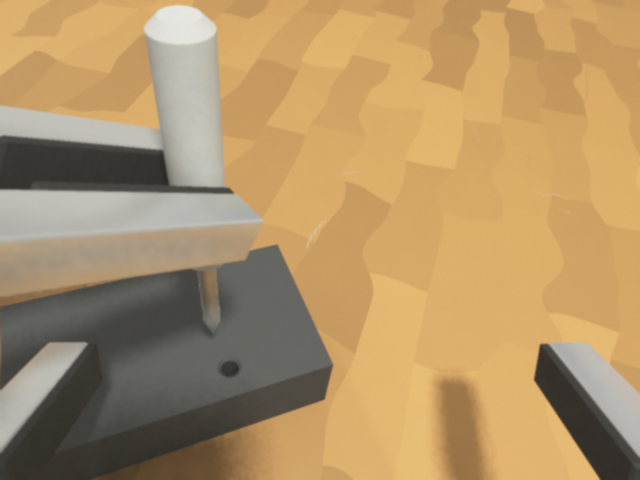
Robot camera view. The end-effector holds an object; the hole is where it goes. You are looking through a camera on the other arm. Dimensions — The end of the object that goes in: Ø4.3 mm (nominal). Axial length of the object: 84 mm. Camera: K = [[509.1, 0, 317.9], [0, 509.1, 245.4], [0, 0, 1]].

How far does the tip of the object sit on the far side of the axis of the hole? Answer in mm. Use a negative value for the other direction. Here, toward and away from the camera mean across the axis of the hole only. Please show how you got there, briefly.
Lower end at (213, 332), hole at (229, 367)
Gap along the axis ≈ 7.1 mm
Pushed straight in, it lands at (214, 346)
Its miss has a component of 22.1 px away from the camera
Scale that way ≈ 3.2 px/mm
Offset = 22.1 / 3.2 = 6.9 mm
Answer: 6.9
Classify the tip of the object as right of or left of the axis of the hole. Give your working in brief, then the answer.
Lower end at (213, 332), hole at (229, 367)
Gap along the axis ≈ 7.1 mm
Pushed straight in, it lands at (214, 346)
Its miss has a component of 13.7 px left
Scale that way ≈ 3.71 px/mm
Offset = 13.7 / 3.71 = 3.7 mm
Answer: Left
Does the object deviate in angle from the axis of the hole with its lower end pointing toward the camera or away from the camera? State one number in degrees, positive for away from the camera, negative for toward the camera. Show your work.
Lower end at (213, 332)
50 mm back along its center line: (198, 190)
If it were straight, that would be at (201, 193)
The difference has a component of 3.2 px away from the camera
At about 3.39 px/mm, that's 3.2 / 3.39 = 0.9 mm
Its top leans asin(0.9 / 50) = 1° that way, so its lower end points toward the camera
Answer: -1
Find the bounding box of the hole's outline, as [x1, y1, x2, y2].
[220, 359, 238, 375]
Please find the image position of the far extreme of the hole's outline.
(229, 359)
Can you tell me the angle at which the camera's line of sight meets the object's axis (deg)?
34 degrees
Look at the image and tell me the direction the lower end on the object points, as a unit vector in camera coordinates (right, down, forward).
[-0.09, 0.68, 0.72]
